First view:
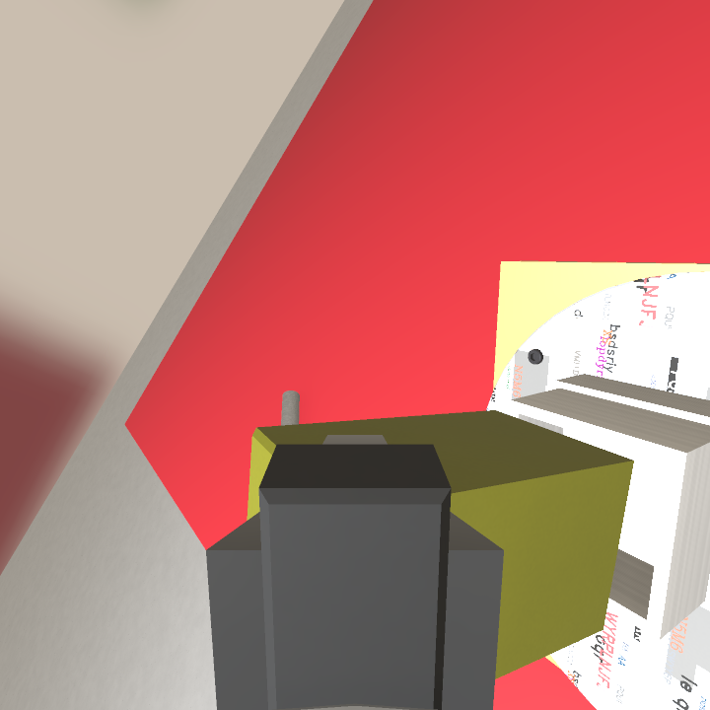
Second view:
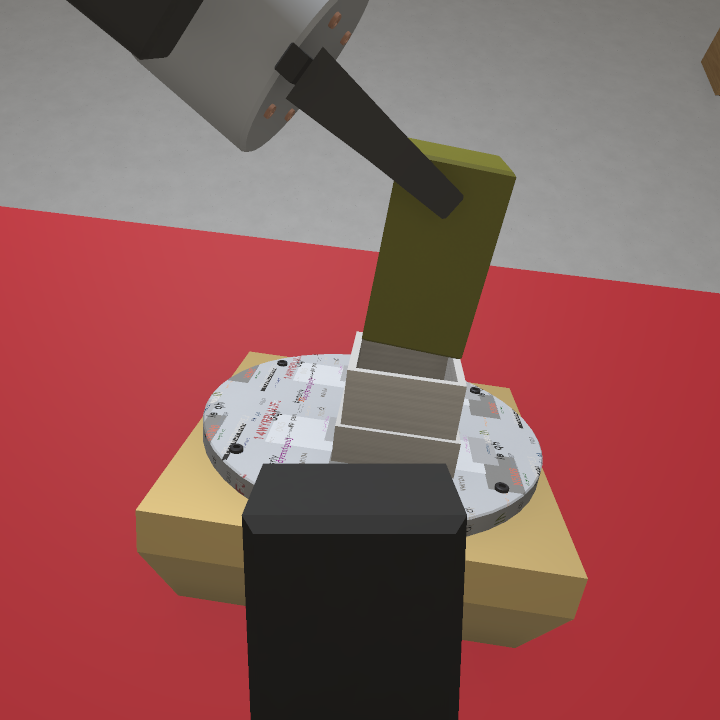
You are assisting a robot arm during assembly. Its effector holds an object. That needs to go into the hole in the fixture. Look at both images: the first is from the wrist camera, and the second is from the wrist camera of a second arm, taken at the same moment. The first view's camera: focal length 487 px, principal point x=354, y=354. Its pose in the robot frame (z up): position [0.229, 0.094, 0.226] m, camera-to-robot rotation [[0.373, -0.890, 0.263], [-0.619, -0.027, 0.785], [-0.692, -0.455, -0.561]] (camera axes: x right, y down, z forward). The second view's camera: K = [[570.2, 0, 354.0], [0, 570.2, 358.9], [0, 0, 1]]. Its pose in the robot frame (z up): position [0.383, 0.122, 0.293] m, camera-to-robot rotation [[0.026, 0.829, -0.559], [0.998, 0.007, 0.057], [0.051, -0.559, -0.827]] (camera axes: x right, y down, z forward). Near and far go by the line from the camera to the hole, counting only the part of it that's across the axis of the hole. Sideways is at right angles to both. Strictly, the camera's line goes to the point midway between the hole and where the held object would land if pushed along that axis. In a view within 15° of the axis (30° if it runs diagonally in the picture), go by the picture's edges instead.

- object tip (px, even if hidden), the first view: x=546, y=506
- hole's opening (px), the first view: x=576, y=506
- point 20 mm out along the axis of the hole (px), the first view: x=527, y=530
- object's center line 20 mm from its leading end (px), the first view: x=486, y=520
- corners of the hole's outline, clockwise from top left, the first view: x=518, y=413, x=668, y=461, x=646, y=620, x=509, y=539
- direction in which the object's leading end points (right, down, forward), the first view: [0.86, 0.00, 0.50]
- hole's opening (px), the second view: x=406, y=356
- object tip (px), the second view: x=411, y=330
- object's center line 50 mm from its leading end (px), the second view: x=441, y=207
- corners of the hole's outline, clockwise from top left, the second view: x=363, y=334, x=450, y=346, x=458, y=382, x=356, y=367
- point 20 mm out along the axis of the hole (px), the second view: x=414, y=311
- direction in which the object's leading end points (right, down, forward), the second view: [-0.17, 0.87, 0.47]
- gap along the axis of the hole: 13.2 mm
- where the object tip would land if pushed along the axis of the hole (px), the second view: x=406, y=360
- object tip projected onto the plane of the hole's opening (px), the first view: x=578, y=492
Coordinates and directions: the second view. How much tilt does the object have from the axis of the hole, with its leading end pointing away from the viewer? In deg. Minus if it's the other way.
6
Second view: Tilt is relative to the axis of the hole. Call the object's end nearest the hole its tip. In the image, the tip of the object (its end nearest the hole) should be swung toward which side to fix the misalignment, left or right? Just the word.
right
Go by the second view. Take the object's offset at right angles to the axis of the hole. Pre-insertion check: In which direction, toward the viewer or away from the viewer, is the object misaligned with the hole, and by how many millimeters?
Toward the viewer, 4.1 mm
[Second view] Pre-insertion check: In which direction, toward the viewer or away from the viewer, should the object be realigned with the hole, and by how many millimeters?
Away from the viewer, 4.1 mm
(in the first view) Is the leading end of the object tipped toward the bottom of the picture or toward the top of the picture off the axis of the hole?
down
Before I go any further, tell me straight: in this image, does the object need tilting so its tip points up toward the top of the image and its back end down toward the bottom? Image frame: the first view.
Yes
